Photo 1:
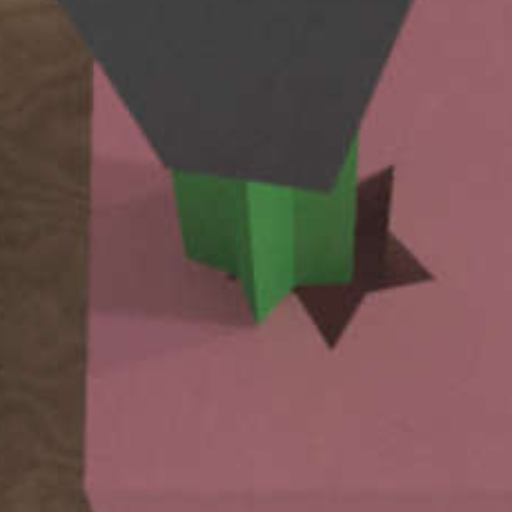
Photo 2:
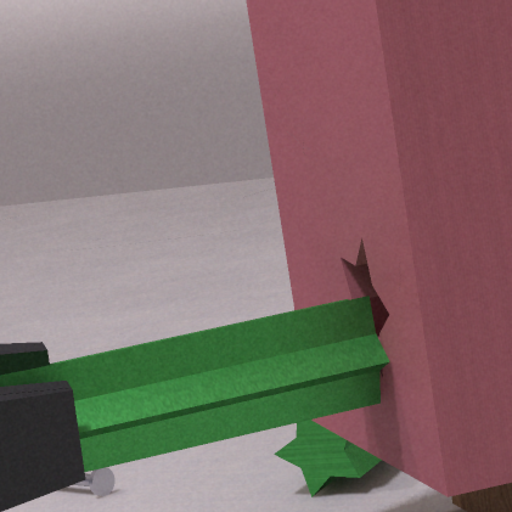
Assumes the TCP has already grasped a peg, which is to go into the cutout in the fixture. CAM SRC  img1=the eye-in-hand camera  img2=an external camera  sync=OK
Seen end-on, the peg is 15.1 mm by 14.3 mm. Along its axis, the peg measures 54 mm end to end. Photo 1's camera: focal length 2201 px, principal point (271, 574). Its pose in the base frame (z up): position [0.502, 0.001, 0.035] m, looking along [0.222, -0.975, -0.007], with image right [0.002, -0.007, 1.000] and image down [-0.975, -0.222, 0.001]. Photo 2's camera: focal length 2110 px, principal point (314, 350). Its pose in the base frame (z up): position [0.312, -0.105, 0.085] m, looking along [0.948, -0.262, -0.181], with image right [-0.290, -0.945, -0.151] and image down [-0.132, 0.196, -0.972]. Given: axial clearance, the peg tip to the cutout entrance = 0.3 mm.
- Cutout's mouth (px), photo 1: (331, 247)
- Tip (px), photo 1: (272, 244)
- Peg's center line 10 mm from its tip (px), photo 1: (270, 203)
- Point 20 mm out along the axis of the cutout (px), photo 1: (335, 156)
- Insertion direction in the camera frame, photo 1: [0.01, 0.22, 0.98]
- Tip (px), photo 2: (368, 344)
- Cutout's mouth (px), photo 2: (365, 305)
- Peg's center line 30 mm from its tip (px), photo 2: (150, 393)
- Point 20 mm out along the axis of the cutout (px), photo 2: (219, 335)
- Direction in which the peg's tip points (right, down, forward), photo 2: [0.94, -0.21, 0.28]
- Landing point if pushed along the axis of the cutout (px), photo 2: (370, 344)
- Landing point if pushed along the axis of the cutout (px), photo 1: (272, 245)
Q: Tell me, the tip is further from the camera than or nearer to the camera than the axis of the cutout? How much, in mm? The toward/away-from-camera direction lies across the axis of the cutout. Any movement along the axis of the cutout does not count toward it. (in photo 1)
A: Further, 0.1 mm
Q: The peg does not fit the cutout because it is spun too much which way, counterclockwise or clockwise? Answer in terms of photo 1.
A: clockwise
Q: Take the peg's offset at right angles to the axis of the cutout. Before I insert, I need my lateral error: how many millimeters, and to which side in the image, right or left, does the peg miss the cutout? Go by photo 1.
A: 5.2 mm, left
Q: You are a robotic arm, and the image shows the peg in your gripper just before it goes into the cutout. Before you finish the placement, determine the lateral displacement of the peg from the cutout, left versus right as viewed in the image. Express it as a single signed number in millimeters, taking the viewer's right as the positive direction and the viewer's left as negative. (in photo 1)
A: -5.2 mm
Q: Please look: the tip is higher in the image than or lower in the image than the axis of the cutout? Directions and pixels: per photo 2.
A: Lower
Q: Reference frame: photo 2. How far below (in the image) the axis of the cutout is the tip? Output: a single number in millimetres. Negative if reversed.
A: 5.1
